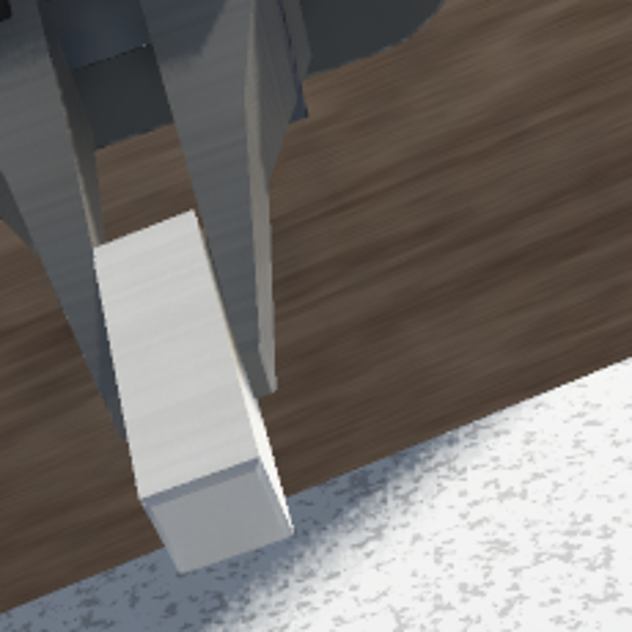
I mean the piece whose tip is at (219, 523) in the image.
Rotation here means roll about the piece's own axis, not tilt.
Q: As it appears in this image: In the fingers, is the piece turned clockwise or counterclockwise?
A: Counterclockwise

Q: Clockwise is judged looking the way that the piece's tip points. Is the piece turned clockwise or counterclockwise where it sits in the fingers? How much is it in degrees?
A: Clockwise, 3.9°

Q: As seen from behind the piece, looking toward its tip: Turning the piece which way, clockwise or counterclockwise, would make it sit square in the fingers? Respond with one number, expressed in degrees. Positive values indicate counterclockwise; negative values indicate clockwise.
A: 3.9
